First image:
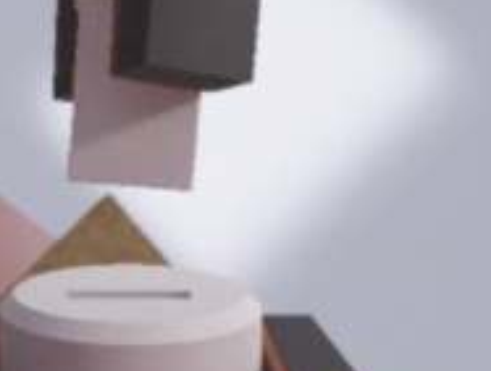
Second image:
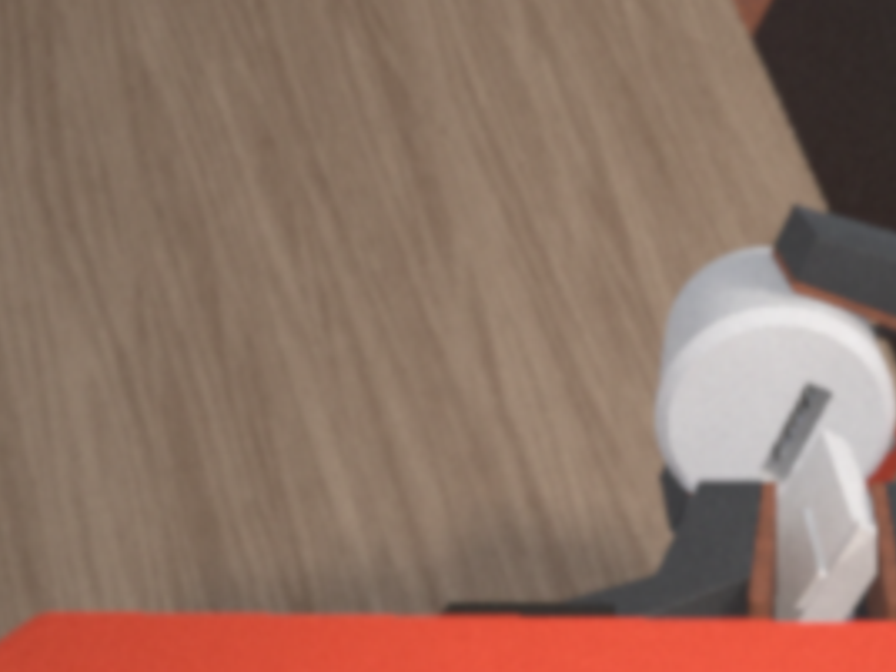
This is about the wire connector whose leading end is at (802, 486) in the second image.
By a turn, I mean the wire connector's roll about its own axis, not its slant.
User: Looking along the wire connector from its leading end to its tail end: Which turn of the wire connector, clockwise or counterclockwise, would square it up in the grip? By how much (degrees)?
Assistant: Clockwise, 30 degrees
